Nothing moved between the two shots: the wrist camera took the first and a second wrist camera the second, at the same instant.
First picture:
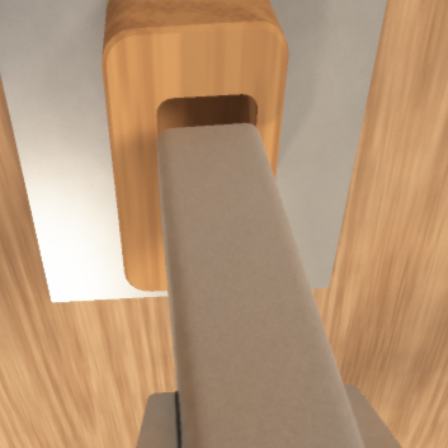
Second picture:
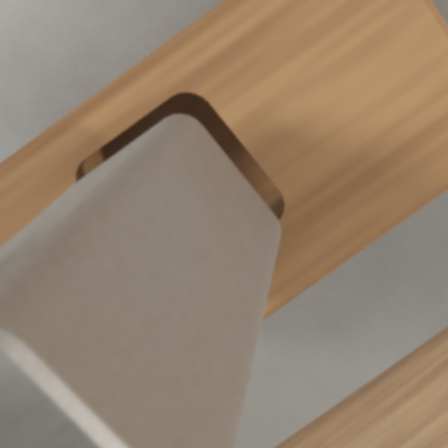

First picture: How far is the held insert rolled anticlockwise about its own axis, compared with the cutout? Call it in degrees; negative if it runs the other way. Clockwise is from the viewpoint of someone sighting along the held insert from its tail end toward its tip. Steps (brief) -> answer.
Across its tip, its midline runs from [161, 173] to [253, 167]
Matched to the cutout, that would run from [161, 173] to [253, 167]
So it's rolled about 0°
Final answer: 0
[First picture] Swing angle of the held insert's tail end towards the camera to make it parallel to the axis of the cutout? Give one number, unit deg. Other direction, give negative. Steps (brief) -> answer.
If it were straight, the held insert would be seen about 31° from end-on
It's seen about 31° from end-on
Its tail end leans 31 - 31 = 0°
Final answer: 0
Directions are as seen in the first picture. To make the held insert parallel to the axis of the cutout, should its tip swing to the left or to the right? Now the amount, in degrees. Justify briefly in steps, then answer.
Tip at [207, 170]
50 mm back along its center line: [225, 264]
If it were straight, that would be at [221, 265]
The difference has a component of 4.3 px to the right
At about 3.63 px/mm, that's 4.3 / 3.63 = 1.2 mm
Its tail end leans asin(1.2 / 50) = 1° that way, so its tip points to the left
Final answer: Right, 1 degree
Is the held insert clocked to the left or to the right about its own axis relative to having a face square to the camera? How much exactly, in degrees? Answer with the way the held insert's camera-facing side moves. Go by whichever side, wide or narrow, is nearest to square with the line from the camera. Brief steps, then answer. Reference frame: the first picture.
Across its tip, its midline runs from [161, 173] to [253, 167]
Square to the camera, that would run from [162, 181] to [252, 160]
So it's rolled about 11° to the right
Final answer: Right, 11 degrees
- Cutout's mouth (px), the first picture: [206, 143]
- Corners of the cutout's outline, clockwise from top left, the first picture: [155, 99], [258, 93], [252, 183], [159, 188]
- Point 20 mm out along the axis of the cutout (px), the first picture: [211, 174]
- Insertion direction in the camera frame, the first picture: [-0.02, -0.73, 0.69]
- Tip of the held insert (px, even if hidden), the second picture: [176, 216]
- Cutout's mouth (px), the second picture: [182, 192]
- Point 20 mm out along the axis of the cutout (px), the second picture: [171, 214]
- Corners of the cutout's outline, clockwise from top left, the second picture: [63, 174], [192, 81], [295, 209], [173, 296]
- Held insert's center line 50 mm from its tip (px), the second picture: [132, 286]
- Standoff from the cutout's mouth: 17.8 mm
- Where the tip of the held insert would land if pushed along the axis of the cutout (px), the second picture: [186, 196]
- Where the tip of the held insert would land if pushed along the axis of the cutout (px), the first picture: [203, 143]
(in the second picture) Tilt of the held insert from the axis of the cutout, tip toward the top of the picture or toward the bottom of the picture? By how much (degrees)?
Down, 1 degree
